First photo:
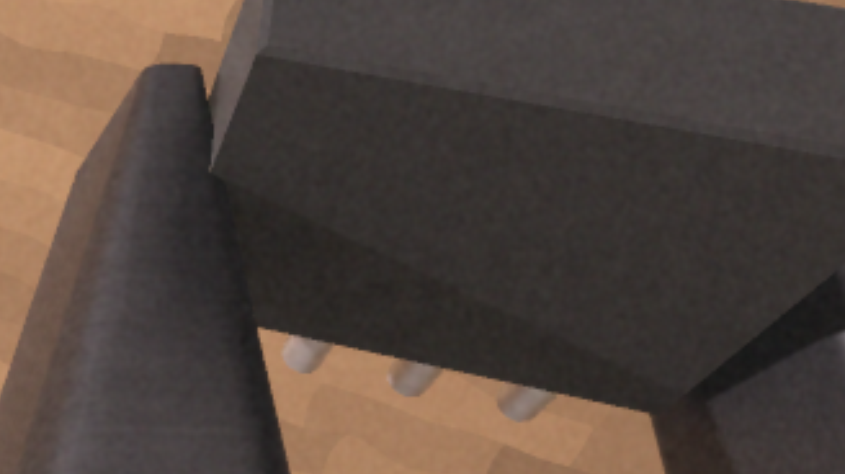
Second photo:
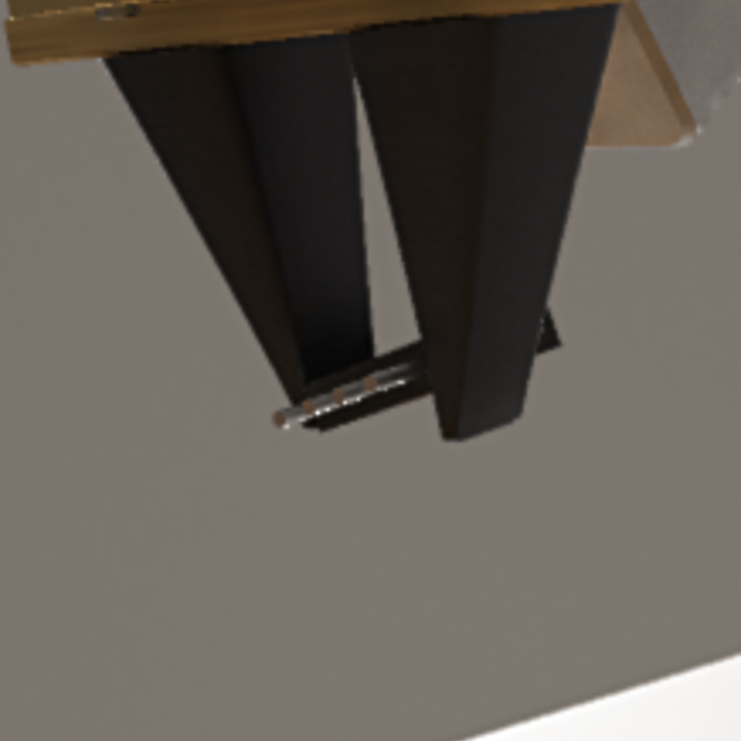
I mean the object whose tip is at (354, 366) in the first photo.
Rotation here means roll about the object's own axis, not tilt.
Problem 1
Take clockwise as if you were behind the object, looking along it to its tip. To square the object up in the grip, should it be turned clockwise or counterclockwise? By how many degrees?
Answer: Counterclockwise, 16 degrees

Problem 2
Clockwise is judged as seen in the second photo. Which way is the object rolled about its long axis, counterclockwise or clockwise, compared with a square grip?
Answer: Counterclockwise

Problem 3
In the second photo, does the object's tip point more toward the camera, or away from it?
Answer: Toward
